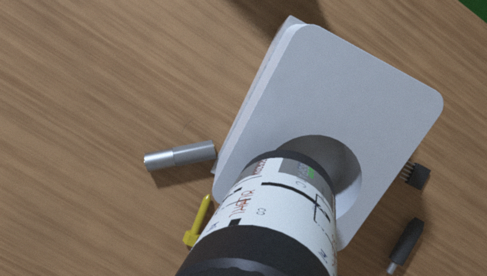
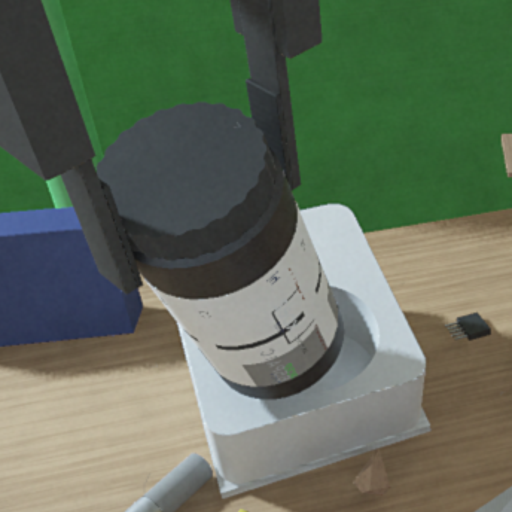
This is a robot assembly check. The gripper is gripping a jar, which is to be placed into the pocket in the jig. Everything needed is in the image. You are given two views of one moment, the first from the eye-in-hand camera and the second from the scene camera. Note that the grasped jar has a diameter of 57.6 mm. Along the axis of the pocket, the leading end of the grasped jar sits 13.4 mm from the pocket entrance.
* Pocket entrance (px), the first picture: [310, 183]
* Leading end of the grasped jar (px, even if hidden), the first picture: [284, 194]
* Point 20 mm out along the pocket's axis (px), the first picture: [317, 198]
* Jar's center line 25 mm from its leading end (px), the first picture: [278, 216]
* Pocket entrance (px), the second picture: [309, 335]
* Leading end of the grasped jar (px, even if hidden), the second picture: [279, 340]
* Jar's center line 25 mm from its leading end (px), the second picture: [262, 311]
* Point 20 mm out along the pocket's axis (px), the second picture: [307, 306]
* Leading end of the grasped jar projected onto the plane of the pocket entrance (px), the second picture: [281, 358]
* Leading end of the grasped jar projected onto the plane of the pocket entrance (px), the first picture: [282, 184]
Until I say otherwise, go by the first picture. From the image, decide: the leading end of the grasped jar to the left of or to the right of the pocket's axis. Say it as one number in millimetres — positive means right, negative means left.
-17.0
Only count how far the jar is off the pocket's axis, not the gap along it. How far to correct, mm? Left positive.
-17.0 mm
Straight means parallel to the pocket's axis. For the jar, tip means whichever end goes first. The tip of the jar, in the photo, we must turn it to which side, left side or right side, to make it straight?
left
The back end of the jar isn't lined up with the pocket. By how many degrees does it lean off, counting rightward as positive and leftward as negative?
-13°
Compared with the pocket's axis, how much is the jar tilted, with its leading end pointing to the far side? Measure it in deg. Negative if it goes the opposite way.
6
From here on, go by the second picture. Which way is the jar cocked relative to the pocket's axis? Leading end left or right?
Right
